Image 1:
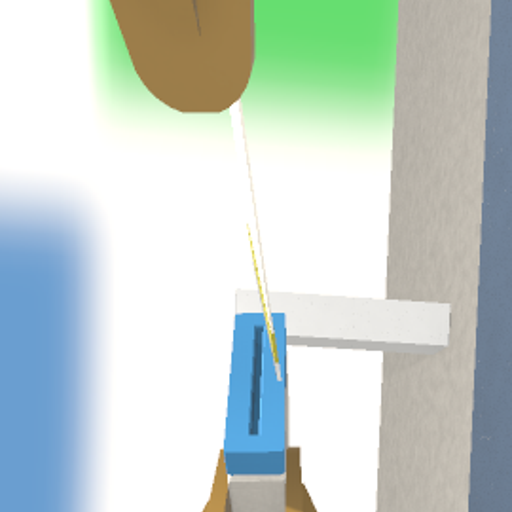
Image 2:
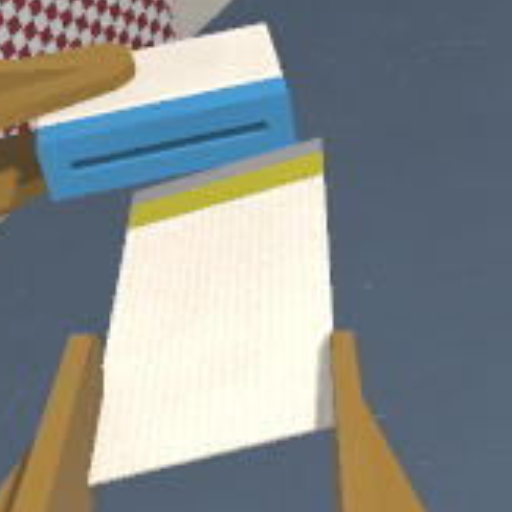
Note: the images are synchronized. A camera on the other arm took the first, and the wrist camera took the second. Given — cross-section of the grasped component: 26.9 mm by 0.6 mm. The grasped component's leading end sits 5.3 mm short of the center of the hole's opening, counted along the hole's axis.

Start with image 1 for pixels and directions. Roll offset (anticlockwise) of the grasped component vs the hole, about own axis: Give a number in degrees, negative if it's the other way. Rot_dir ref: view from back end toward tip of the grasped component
9

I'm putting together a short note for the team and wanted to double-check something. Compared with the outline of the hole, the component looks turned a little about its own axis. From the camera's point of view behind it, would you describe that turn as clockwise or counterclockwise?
Counterclockwise

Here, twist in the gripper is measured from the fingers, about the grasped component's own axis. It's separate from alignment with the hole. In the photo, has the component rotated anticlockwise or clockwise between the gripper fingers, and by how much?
It has rotated 17° anticlockwise between the fingers.

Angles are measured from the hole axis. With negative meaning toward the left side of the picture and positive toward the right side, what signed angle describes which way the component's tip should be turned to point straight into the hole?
-4°

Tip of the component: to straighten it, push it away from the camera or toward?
Toward

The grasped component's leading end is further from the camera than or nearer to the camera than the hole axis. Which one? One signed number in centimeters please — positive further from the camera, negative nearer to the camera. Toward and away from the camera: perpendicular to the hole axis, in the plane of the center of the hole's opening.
0.7

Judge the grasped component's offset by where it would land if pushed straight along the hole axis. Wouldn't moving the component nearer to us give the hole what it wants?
Yes
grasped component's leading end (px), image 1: [267, 322]
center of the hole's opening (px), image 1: [257, 375]
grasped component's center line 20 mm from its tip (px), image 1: [251, 218]
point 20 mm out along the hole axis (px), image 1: [248, 267]
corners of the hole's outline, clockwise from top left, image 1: [256, 325], [263, 325], [258, 433], [250, 433]
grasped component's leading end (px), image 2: [226, 167]
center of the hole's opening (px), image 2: [168, 147]
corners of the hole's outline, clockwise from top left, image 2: [69, 164], [264, 122], [266, 130], [72, 172]
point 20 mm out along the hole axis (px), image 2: [180, 225]
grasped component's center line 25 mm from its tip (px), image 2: [219, 266]
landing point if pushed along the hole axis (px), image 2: [222, 147]
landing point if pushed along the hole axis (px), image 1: [268, 348]

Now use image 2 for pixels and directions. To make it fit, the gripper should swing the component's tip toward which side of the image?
Left

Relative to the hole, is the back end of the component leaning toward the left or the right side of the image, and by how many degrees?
Toward the left side, 8 degrees
